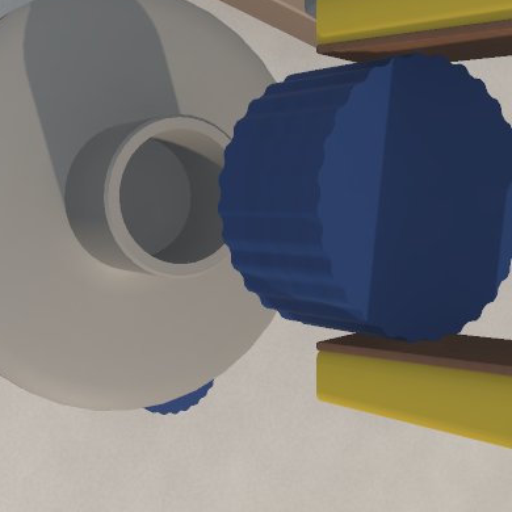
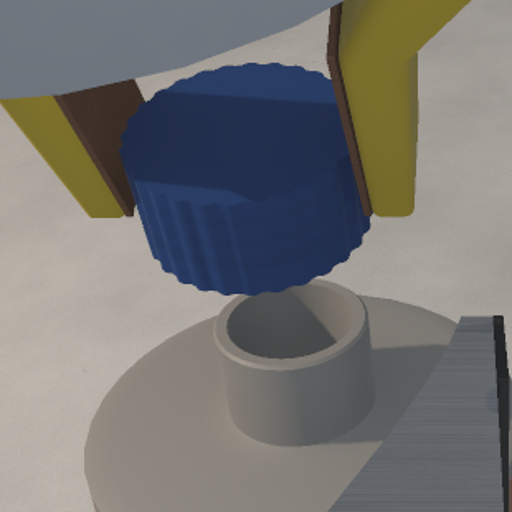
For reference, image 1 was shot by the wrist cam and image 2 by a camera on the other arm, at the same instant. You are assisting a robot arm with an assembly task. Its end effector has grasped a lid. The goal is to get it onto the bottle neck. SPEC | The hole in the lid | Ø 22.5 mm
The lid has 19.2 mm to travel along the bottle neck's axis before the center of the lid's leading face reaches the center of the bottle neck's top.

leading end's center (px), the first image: [319, 197]
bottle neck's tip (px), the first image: [181, 196]
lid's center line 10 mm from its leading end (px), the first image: [400, 197]
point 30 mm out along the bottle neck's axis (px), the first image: [342, 194]
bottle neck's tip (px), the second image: [290, 319]
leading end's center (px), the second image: [261, 218]
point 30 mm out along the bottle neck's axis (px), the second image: [259, 114]
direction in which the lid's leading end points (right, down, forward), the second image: [0.03, 0.68, 0.73]
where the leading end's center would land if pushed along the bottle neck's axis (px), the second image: [281, 345]
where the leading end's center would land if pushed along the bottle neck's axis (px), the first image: [221, 198]

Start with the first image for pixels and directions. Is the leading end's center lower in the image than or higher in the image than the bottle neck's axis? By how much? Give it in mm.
lower, 0.3 mm

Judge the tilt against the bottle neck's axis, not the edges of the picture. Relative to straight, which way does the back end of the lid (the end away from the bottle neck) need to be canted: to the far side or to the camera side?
Camera side

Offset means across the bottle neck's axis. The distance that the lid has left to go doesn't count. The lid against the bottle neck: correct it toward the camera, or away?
toward the camera

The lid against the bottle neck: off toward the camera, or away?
away

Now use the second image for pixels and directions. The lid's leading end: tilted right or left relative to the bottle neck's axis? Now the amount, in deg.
right, 2°

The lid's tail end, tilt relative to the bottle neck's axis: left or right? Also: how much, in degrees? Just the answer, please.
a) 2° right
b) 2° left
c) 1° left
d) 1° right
b
